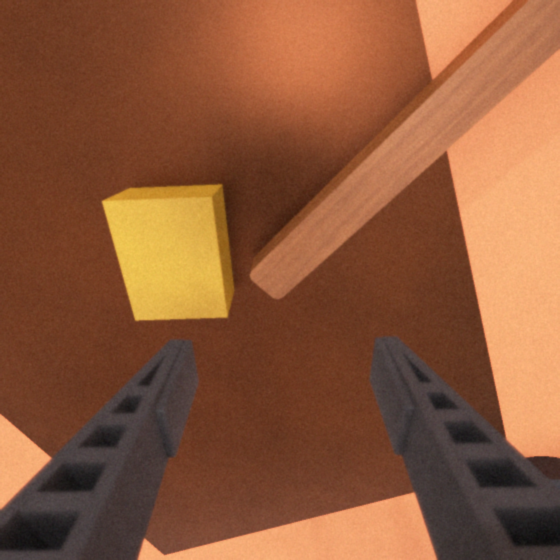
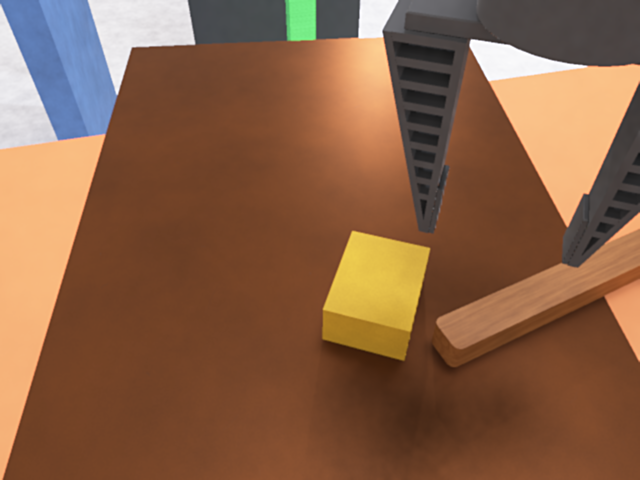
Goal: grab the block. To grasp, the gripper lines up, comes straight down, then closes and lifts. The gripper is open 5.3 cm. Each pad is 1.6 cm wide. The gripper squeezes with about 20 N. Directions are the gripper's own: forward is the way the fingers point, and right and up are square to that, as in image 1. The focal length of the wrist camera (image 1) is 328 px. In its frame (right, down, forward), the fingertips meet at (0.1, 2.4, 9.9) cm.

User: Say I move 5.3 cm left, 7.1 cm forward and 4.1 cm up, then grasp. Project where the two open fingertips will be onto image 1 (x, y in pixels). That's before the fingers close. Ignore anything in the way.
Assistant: (102, 183) and (222, 181)

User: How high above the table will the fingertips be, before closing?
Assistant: 1.3 cm

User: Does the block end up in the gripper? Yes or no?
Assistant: Yes

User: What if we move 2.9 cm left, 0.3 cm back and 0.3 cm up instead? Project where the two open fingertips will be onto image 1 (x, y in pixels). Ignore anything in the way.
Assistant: (90, 360) and (274, 358)

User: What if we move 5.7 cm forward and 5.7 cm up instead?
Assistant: (210, 143) and (350, 140)

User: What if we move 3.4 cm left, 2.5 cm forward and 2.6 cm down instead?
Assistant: (135, 372) and (265, 371)

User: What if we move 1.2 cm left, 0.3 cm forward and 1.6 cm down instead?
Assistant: (168, 392) and (328, 390)
